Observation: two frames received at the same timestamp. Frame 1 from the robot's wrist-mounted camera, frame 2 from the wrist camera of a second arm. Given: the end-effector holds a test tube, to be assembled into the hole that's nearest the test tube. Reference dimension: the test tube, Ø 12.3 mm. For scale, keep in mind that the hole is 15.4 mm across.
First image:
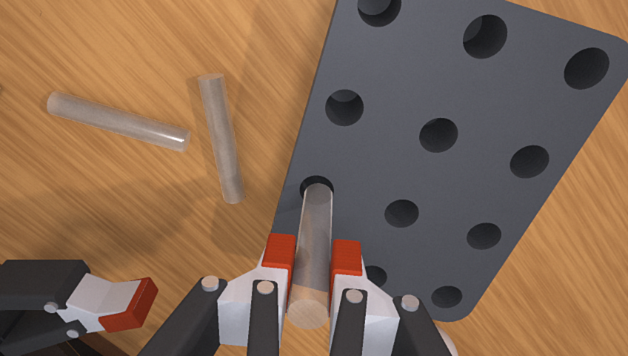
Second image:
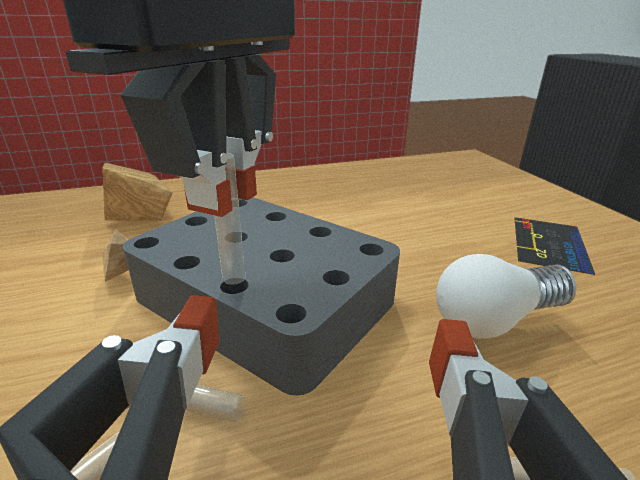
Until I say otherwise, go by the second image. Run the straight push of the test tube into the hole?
Yes. It's lined up and straight, so guide it straight in.
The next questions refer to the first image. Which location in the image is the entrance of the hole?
(316, 190)
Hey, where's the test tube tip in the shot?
(318, 194)
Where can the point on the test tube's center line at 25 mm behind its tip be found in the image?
(315, 228)
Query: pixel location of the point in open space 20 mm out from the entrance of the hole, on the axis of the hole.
(314, 216)
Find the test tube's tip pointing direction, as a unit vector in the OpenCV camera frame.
[0.06, -0.48, 0.88]
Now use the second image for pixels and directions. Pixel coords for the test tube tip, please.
(234, 278)
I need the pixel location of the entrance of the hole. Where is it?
(234, 285)
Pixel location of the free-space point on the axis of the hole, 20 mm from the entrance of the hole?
(230, 253)
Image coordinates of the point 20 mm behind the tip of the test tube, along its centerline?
(230, 246)
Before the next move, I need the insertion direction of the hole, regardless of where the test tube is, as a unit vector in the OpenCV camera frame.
[-0.01, 0.87, 0.50]
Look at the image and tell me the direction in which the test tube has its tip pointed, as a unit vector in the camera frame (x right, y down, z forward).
[-0.01, 0.87, 0.49]
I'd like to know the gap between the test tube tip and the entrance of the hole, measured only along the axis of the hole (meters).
0.0037
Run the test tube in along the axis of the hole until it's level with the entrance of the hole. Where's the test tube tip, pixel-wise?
(234, 284)
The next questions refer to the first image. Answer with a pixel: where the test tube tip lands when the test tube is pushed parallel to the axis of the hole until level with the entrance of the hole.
(318, 190)
